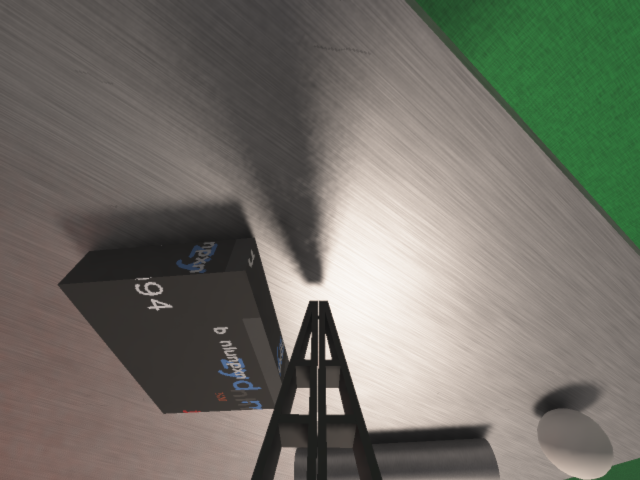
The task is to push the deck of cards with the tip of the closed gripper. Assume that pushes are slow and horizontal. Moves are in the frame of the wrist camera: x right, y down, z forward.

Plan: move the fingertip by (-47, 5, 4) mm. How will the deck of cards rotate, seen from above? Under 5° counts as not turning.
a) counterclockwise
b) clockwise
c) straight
a

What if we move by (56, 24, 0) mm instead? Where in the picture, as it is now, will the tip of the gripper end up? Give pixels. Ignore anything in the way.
(448, 364)

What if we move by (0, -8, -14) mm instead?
(318, 295)

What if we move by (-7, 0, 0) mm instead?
(302, 308)

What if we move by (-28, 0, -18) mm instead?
(242, 319)
